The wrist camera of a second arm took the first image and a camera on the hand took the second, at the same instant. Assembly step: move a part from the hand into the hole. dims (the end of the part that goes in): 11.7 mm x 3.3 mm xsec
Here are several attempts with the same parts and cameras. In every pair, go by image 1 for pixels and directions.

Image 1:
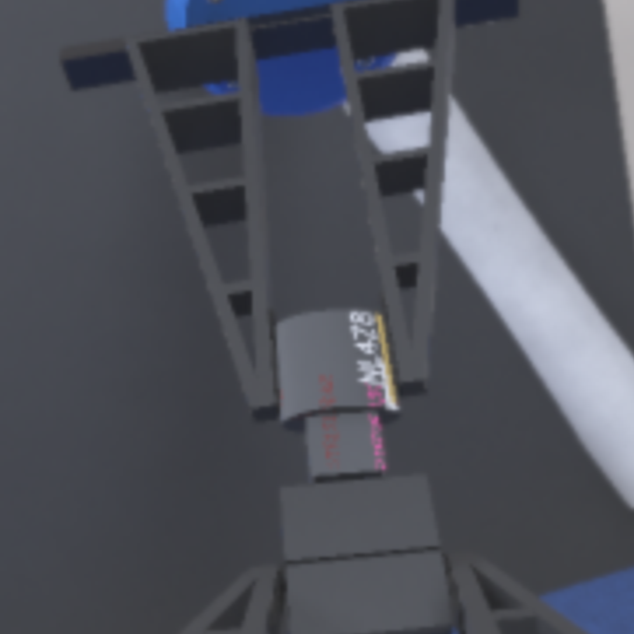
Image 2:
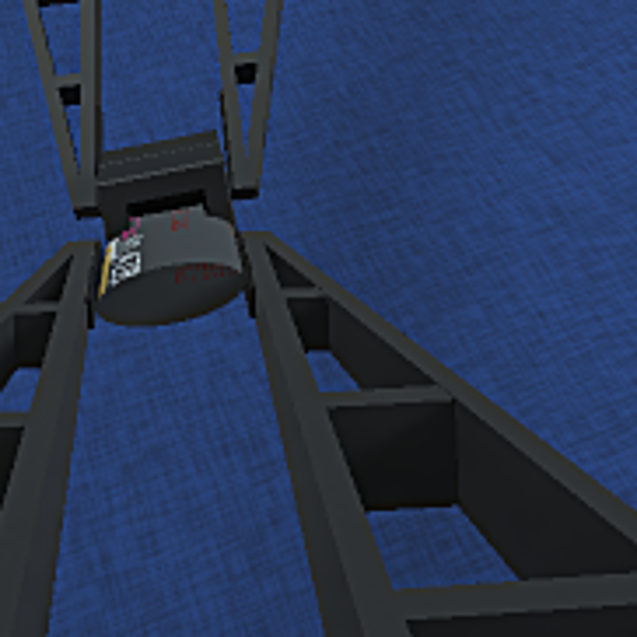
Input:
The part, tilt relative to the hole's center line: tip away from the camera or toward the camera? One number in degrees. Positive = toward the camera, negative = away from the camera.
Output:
-0.1
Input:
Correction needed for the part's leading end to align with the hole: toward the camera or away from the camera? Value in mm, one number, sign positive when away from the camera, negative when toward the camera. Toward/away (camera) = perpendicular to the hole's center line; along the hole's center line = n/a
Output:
-0.3
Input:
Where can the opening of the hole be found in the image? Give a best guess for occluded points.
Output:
(352, 502)
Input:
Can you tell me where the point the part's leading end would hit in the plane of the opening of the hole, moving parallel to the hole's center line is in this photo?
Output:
(351, 503)

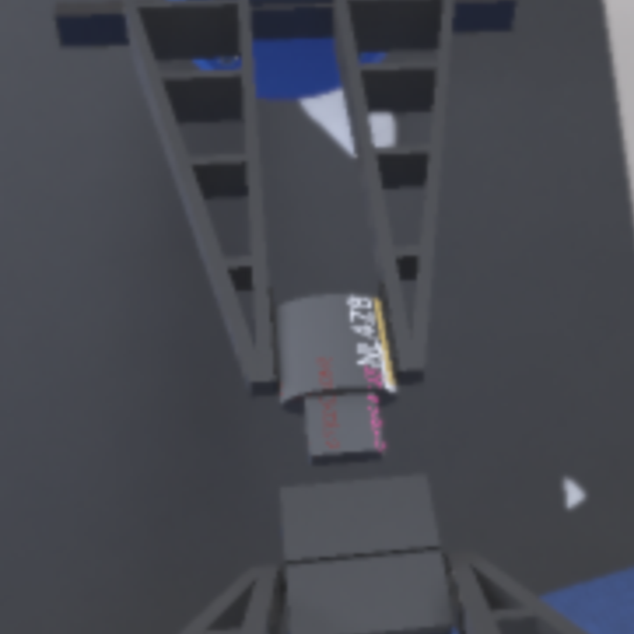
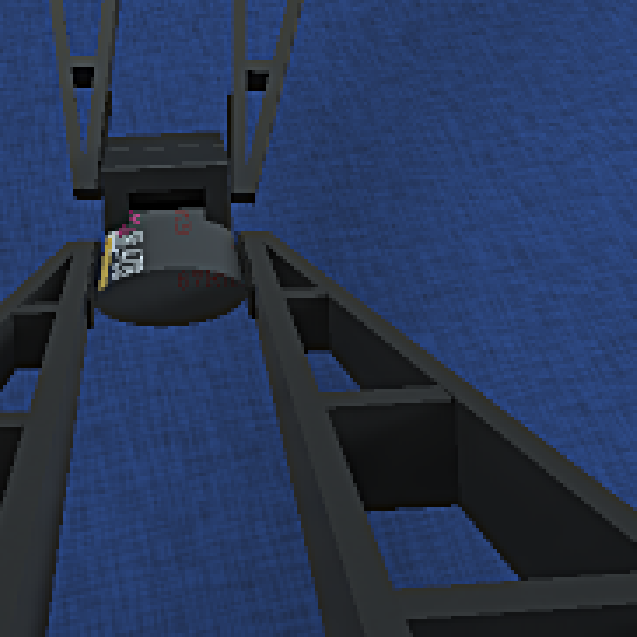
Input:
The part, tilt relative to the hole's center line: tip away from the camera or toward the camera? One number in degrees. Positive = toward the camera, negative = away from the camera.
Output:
0.0
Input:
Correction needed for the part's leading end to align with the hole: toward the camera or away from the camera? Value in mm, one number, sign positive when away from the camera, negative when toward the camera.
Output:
0.0
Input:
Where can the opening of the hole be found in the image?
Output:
(352, 502)
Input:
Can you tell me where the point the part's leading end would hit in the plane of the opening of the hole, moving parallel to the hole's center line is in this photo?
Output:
(352, 502)

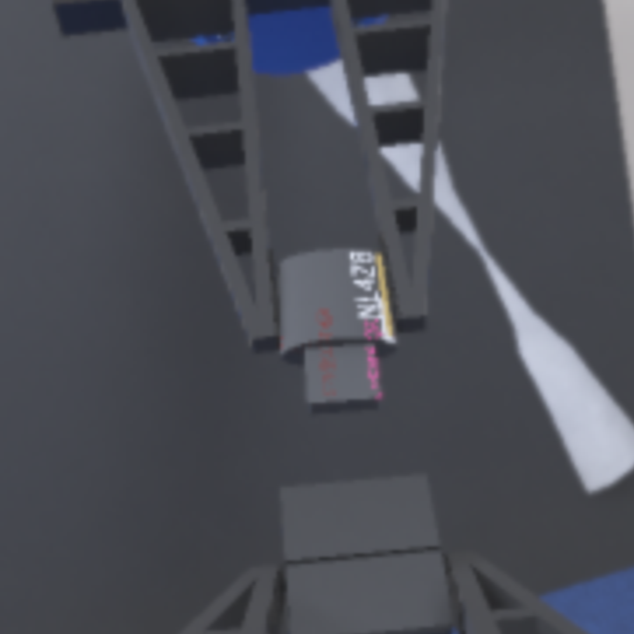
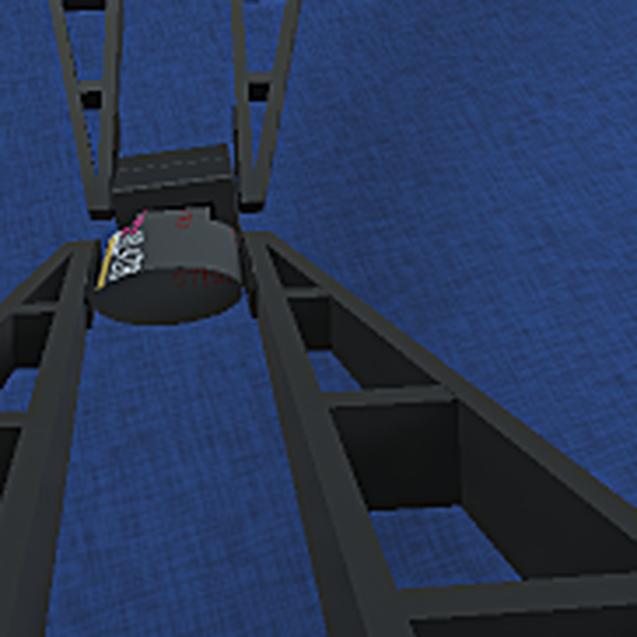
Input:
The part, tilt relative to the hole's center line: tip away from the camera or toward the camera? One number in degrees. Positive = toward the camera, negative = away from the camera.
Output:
-0.2
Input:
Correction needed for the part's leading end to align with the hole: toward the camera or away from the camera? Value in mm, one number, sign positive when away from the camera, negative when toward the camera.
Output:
4.6
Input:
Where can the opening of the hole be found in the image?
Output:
(352, 502)
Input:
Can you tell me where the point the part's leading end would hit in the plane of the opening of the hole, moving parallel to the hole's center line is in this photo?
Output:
(354, 485)

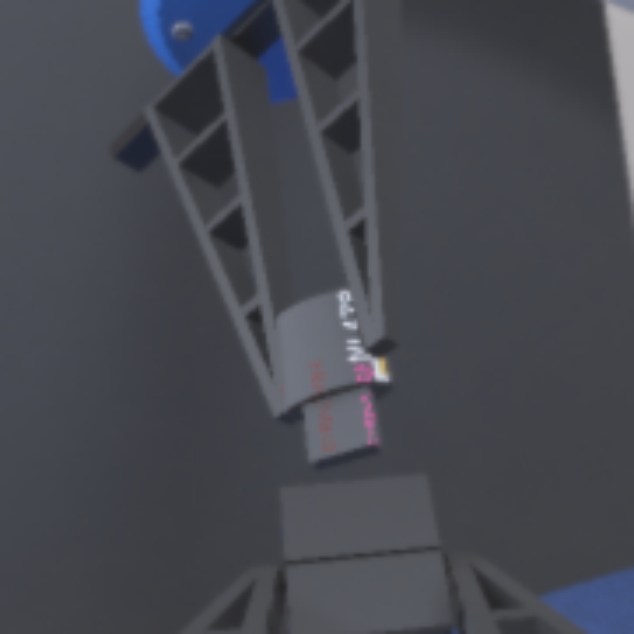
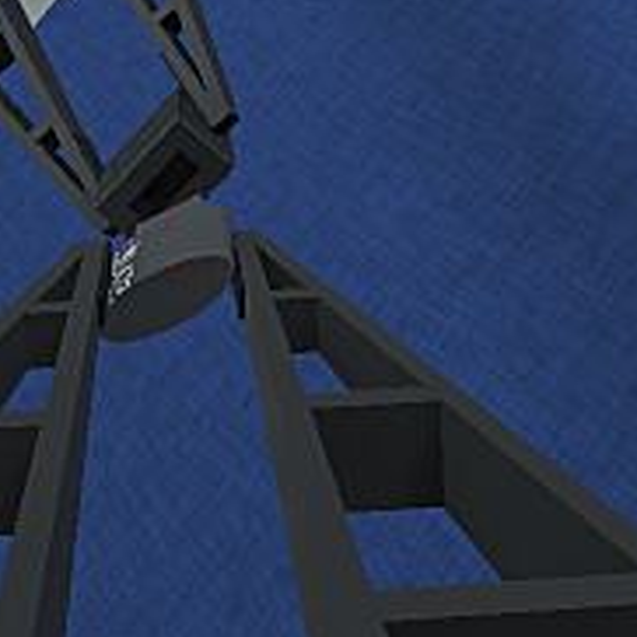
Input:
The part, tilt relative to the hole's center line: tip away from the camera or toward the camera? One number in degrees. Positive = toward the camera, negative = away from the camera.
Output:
-1.7
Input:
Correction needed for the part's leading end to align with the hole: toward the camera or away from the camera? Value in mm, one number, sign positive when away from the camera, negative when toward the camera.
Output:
-2.5
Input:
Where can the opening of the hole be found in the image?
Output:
(352, 502)
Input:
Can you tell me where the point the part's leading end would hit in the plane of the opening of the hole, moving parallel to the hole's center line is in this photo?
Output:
(352, 511)

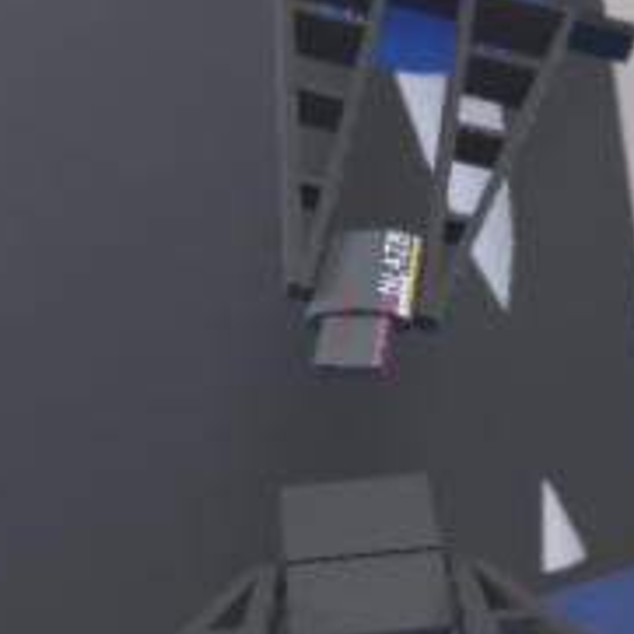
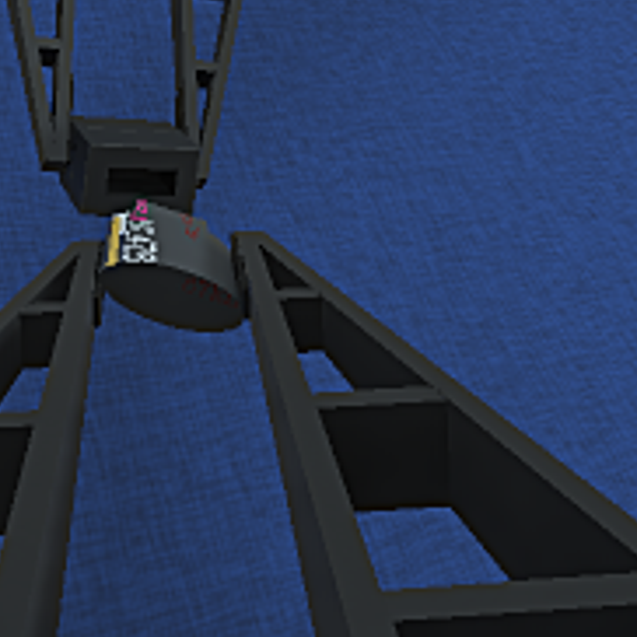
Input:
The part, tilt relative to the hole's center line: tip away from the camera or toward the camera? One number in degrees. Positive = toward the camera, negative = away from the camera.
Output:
2.3
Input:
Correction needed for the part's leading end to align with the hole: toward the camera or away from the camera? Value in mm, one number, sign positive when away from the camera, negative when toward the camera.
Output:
0.6
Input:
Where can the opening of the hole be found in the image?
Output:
(352, 502)
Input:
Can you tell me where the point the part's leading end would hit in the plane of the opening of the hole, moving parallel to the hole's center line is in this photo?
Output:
(365, 498)
